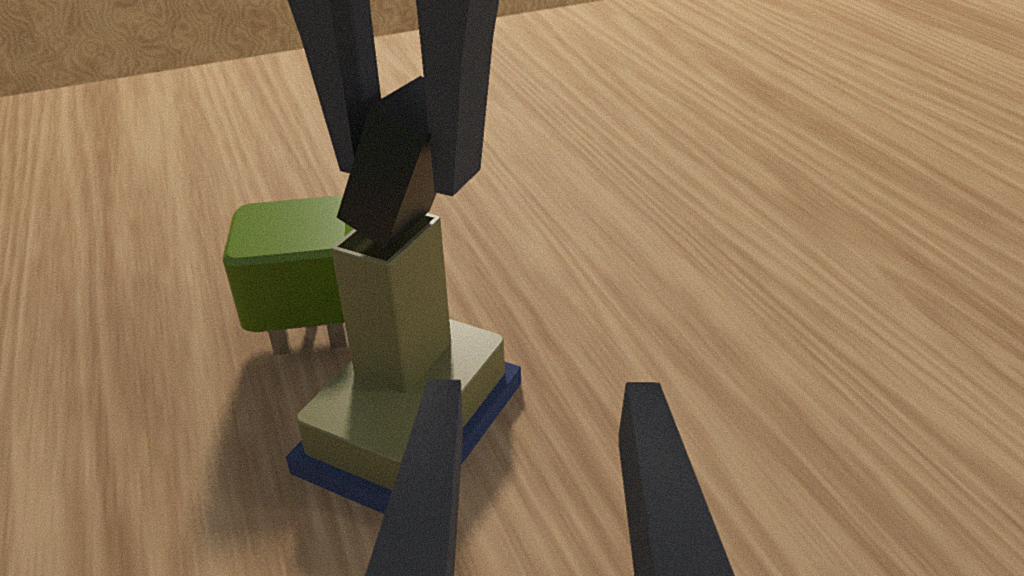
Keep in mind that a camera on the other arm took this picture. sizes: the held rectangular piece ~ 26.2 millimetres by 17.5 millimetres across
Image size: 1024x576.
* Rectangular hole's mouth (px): (387, 231)
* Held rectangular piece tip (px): (384, 214)
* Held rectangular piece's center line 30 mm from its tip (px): (412, 135)
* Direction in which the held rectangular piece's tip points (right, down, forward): [-0.36, 0.69, 0.63]
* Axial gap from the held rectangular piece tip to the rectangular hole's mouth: 6.3 mm
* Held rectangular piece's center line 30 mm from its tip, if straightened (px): (372, 123)

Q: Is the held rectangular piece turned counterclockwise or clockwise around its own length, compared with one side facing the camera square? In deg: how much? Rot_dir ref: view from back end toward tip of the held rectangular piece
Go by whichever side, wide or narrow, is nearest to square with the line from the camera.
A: Clockwise, 21°

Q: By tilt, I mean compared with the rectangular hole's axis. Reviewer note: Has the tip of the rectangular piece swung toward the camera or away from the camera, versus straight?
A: The tip has swung 11° away from the camera.

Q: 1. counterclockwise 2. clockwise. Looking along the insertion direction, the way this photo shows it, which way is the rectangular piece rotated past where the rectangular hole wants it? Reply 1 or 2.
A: 1

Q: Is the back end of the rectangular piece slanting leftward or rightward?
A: It slants rightward.
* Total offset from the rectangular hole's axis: 0.0 mm
